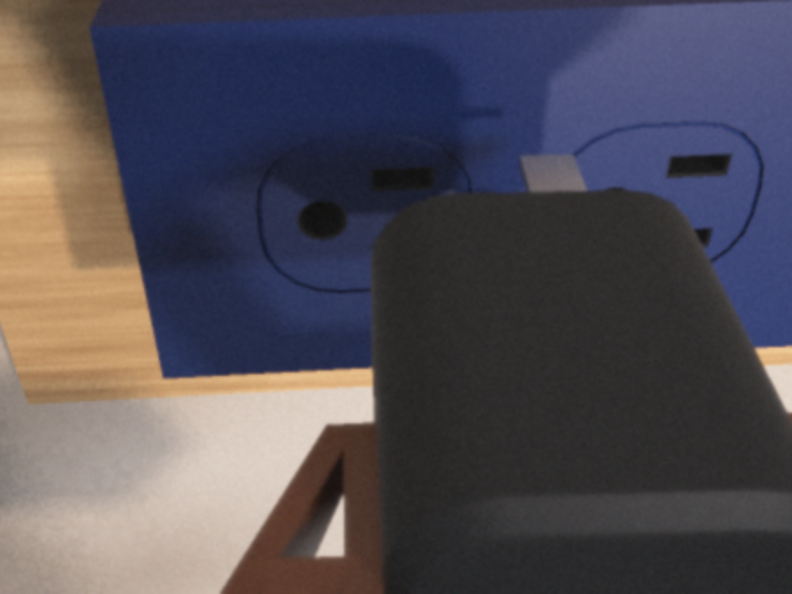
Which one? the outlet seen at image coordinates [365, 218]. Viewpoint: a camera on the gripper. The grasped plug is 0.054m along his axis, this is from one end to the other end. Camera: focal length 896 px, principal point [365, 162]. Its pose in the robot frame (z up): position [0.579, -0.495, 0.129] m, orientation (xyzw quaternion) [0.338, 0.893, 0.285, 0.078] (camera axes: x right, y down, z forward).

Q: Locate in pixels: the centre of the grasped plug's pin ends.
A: [498, 202]

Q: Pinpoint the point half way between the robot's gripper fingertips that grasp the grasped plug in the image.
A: [557, 436]

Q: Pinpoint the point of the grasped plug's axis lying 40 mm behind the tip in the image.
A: [565, 482]

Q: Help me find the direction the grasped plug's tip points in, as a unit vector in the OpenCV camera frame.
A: [-0.02, -0.57, 0.82]

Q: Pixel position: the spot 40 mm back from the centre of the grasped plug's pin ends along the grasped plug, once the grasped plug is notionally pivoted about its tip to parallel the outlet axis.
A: [580, 480]

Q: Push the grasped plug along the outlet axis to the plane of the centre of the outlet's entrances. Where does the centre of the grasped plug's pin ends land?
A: [485, 156]

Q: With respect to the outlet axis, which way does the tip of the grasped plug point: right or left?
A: right

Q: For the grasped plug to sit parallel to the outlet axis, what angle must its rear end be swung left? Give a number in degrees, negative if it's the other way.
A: -2

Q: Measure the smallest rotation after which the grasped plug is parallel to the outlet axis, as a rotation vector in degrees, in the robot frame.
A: [-1, -2, 0]

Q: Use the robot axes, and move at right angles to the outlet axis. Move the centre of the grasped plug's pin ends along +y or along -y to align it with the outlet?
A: -y

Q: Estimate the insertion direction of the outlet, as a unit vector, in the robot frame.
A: [0.00, 0.00, -1.00]

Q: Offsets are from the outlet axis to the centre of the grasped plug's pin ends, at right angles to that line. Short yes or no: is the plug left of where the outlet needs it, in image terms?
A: No

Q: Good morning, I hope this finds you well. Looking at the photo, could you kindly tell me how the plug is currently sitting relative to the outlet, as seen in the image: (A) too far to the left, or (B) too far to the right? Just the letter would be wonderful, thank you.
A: B

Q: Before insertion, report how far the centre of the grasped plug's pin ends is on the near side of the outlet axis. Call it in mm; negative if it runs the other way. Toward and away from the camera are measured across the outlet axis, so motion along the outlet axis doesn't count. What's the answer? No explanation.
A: 6.7

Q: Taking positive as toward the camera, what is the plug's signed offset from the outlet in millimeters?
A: +6.7 mm

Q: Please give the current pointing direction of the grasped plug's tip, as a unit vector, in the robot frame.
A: [-0.03, 0.02, -1.00]
